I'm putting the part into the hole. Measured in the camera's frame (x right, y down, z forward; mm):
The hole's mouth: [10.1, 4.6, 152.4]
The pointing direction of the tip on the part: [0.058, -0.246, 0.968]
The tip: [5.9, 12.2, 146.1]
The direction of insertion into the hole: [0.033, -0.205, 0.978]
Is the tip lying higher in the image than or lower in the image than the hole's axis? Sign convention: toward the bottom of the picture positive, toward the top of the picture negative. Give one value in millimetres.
6
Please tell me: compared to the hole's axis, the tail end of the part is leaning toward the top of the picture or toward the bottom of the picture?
Down
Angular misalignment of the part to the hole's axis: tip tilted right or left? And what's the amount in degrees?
Right, 1°
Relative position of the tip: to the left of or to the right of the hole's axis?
Left
